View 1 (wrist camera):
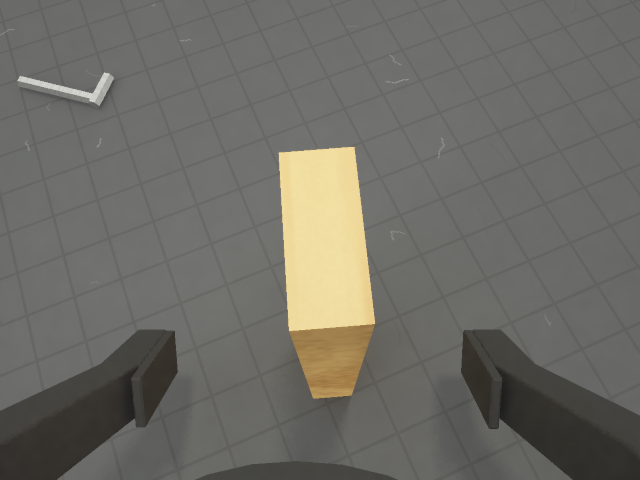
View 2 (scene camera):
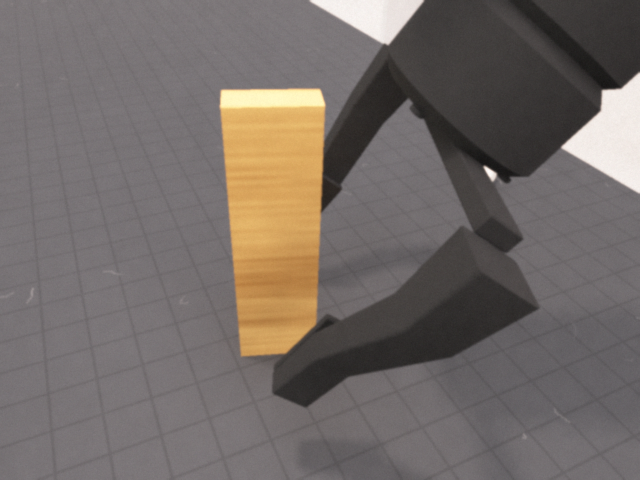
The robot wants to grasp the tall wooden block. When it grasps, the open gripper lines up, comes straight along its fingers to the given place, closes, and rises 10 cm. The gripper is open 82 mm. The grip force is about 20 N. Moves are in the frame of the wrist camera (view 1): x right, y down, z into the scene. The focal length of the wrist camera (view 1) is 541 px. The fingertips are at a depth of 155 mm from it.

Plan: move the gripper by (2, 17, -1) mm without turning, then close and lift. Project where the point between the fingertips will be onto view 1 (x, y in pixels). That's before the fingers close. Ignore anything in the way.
(323, 412)

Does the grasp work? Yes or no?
No

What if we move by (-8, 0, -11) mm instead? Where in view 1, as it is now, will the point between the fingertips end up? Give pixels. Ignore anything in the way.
(289, 358)
